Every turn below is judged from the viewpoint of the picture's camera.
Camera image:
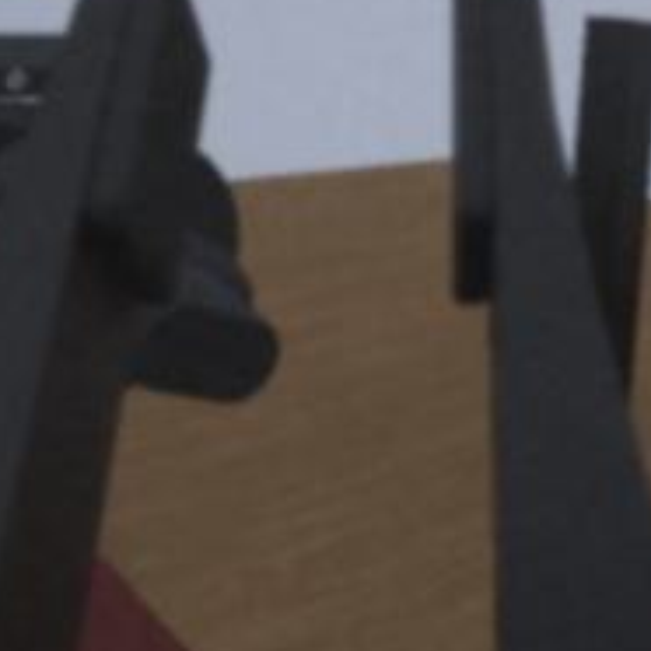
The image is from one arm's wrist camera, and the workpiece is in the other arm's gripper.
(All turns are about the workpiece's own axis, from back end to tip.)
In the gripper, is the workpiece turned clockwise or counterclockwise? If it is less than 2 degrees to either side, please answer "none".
Clockwise

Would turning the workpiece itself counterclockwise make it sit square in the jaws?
Yes
